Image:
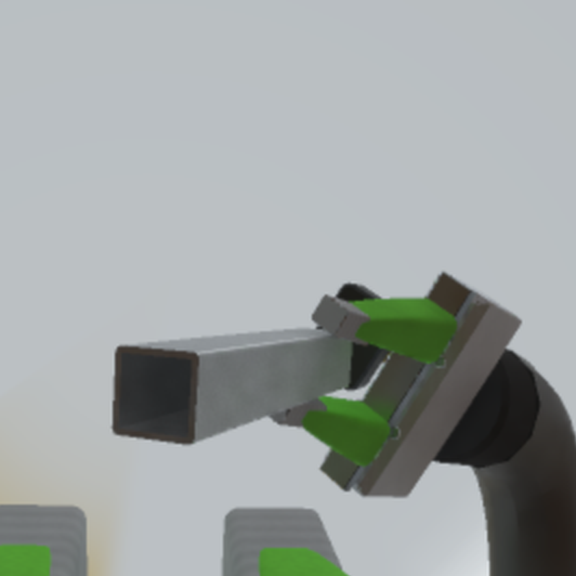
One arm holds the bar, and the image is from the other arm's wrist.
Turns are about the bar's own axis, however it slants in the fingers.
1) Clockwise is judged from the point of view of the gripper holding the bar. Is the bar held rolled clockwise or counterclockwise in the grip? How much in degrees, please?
clockwise, 27°
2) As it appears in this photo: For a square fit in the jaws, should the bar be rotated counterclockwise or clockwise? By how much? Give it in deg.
clockwise, 27°
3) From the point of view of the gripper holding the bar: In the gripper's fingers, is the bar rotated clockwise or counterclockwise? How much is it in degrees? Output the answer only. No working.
clockwise, 27°
